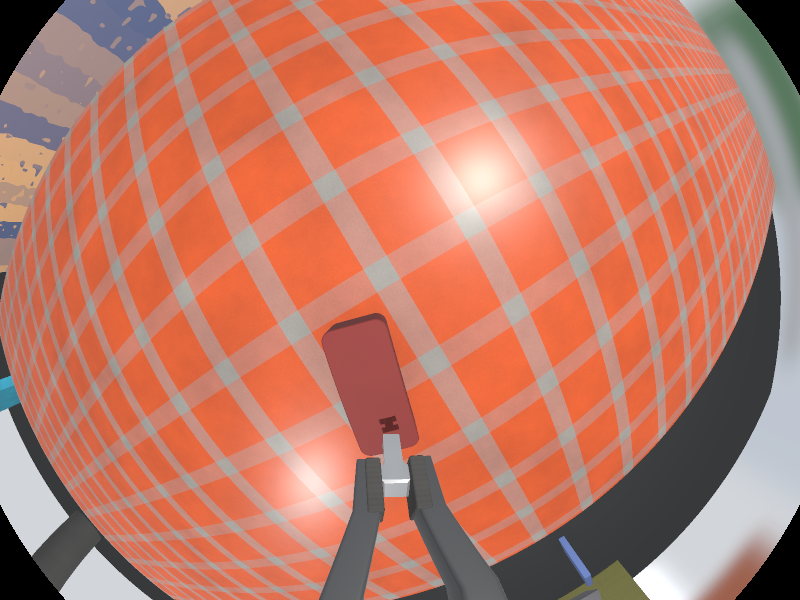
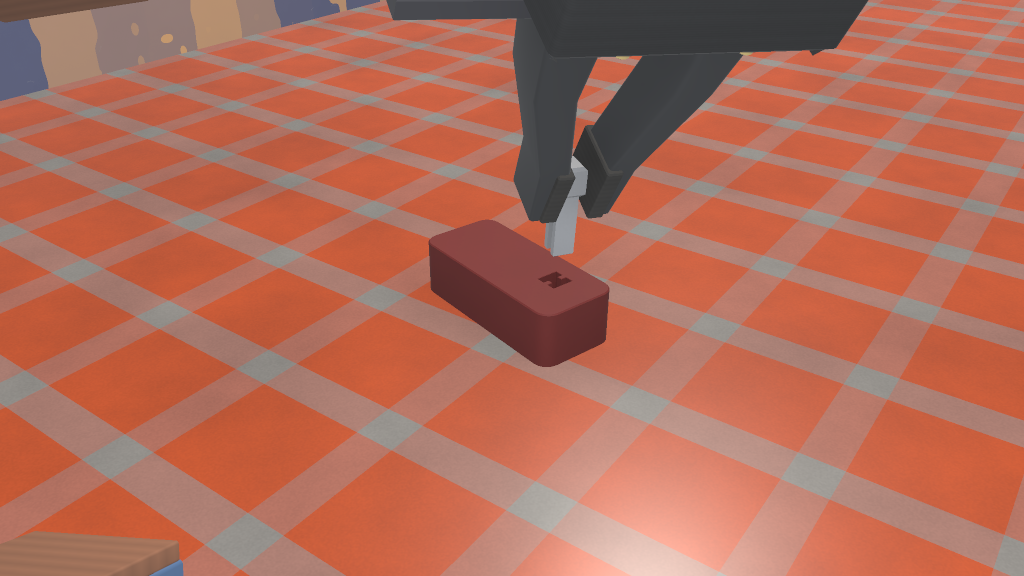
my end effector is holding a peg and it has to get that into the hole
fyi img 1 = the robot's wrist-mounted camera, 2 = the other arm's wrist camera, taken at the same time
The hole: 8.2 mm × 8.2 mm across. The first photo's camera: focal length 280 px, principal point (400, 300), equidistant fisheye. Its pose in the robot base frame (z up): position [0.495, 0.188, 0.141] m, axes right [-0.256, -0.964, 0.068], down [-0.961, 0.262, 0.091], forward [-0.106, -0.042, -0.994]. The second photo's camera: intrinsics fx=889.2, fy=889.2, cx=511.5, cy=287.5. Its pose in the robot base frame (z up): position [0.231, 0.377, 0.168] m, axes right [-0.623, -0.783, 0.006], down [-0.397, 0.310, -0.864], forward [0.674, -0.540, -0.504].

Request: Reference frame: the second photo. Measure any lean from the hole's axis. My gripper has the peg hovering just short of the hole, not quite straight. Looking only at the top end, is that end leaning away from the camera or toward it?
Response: Toward the camera.
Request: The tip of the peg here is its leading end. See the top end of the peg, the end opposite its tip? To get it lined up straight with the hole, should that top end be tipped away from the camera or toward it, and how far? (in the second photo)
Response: Away from the camera, 3 degrees.
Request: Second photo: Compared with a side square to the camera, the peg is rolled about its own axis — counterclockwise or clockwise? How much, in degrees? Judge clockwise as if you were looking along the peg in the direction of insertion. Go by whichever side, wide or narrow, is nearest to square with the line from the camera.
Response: counterclockwise, 27 deg
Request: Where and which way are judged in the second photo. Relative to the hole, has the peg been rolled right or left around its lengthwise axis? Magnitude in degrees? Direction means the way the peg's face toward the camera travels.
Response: left, 17 deg
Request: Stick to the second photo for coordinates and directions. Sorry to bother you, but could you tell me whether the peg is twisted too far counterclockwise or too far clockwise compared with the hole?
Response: Clockwise
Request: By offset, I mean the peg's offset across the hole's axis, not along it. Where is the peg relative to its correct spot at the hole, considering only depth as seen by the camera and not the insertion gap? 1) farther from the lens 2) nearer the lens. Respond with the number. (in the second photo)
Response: 2
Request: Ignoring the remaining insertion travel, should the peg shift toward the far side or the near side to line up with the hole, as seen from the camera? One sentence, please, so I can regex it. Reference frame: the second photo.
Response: It should shift toward the far side.
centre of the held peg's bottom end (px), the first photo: (390, 439)
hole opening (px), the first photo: (389, 424)
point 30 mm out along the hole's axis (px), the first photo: (391, 461)
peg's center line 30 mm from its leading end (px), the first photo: (395, 487)
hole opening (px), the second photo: (554, 279)
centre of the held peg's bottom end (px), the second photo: (558, 250)
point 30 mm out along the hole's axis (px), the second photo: (557, 198)
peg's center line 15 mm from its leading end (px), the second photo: (562, 209)
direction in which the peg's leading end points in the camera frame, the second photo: [-0.05, 0.83, 0.56]
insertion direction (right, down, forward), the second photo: [-0.01, 0.86, 0.50]
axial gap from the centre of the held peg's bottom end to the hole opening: 11.8 mm
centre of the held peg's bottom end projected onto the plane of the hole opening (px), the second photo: (557, 281)
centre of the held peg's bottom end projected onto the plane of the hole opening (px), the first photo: (389, 426)
